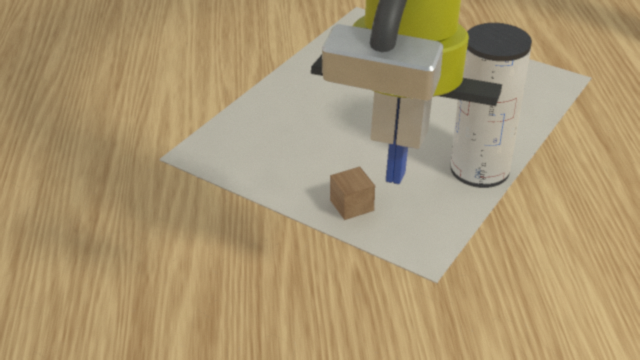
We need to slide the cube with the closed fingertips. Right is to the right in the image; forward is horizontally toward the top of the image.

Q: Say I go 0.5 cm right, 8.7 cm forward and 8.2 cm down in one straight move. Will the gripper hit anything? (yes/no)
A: no
